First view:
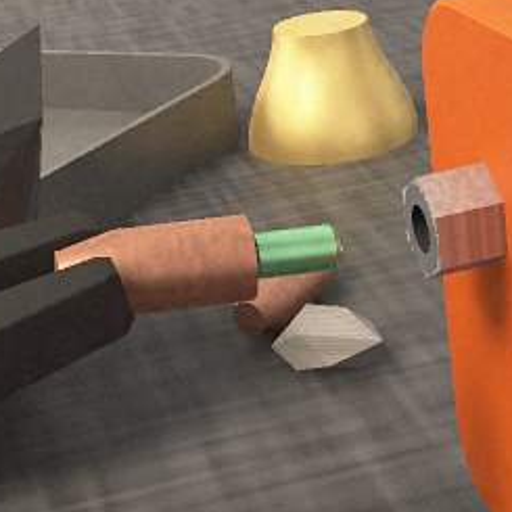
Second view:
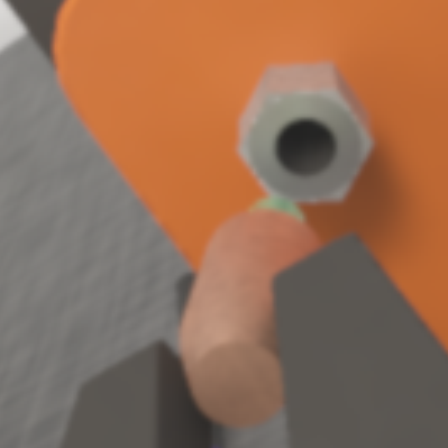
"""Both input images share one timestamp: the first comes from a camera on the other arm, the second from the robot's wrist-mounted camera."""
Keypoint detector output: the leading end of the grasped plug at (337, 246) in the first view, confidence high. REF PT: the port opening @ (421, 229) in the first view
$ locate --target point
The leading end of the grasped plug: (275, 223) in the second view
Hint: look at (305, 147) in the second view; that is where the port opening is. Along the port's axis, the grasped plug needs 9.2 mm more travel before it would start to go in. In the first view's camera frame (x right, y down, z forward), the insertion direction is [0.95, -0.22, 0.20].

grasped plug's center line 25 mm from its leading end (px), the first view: (131, 271)
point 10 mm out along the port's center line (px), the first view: (341, 247)
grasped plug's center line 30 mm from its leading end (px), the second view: (243, 363)
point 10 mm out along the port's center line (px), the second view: (307, 186)
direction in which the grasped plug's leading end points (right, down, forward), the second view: [0.18, -0.30, 0.94]
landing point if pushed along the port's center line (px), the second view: (275, 185)
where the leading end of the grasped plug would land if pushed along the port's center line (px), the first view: (409, 229)
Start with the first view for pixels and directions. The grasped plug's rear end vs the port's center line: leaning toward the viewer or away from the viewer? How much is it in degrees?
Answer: toward, 1°
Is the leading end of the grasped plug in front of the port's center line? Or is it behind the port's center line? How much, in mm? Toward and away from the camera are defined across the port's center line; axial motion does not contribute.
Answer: behind, 4.8 mm
